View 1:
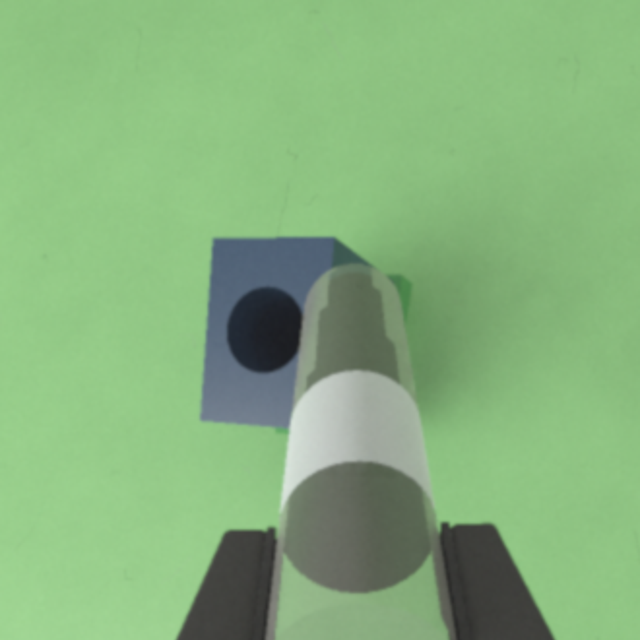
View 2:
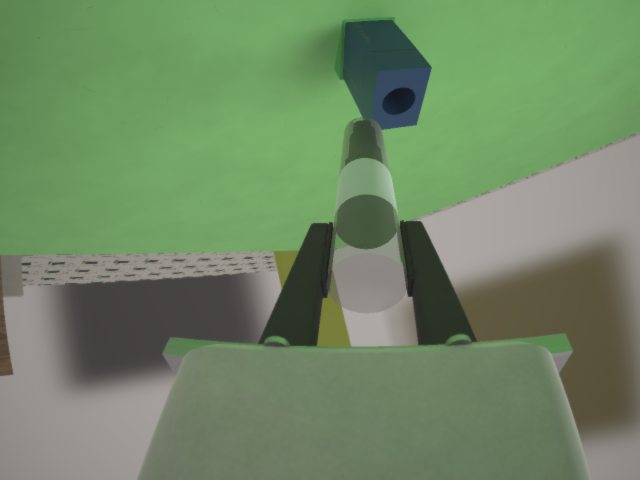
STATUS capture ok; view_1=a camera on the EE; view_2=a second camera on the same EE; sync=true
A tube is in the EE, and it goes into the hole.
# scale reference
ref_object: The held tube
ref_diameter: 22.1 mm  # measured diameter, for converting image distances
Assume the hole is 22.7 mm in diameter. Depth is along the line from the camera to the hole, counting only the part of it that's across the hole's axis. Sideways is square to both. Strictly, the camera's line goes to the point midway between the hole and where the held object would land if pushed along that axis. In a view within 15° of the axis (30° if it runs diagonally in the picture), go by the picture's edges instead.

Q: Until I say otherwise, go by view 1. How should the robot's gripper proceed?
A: Swing the tube's tail end 19° up in the image and 27° away from the camera, pivoting on its tip. Move the tube 12.2 mm down in the image and 28.4 mm away from the camera. Then push it straight in.

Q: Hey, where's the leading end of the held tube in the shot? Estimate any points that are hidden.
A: [352, 311]

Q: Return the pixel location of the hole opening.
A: [264, 330]

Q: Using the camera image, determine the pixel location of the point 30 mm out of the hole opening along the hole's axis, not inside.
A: [216, 313]

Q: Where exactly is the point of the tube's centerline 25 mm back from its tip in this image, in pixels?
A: [353, 351]

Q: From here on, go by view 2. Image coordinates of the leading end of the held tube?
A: [363, 134]

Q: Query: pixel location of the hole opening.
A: [399, 101]

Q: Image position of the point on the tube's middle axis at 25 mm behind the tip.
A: [364, 150]

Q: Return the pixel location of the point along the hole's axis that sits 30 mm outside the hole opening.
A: [418, 134]

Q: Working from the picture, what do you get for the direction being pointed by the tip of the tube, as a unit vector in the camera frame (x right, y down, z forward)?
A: [0.09, -0.57, 0.82]

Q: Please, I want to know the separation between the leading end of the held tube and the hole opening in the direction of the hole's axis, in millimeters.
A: 22.1

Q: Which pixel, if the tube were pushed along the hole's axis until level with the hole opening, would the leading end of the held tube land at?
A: [351, 110]

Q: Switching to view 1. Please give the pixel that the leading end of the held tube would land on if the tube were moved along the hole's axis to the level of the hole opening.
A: [377, 324]
